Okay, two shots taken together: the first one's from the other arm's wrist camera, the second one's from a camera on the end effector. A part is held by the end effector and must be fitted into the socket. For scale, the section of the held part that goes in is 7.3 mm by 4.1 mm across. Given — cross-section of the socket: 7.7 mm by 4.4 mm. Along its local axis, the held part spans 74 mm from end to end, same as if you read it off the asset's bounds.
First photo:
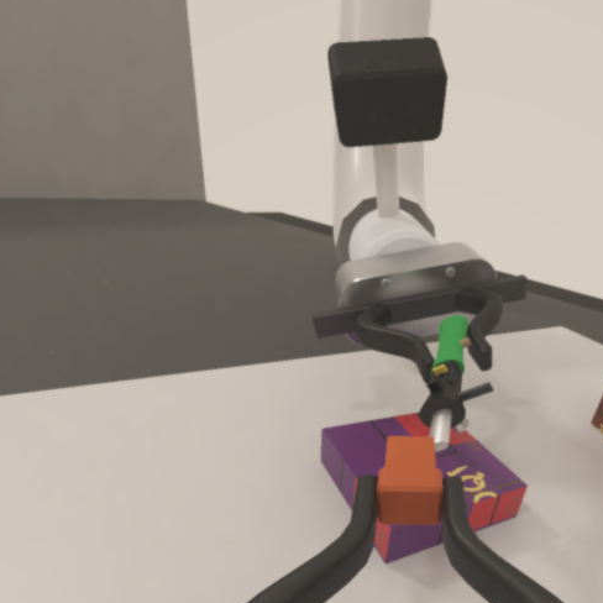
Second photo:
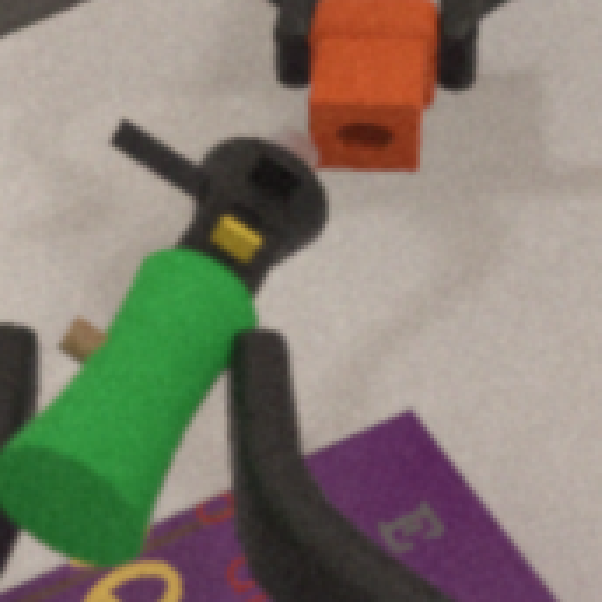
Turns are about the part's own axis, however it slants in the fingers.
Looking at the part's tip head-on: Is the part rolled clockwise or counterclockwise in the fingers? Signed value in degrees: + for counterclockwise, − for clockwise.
25
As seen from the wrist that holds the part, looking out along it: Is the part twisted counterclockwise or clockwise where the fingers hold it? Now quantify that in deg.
25° clockwise
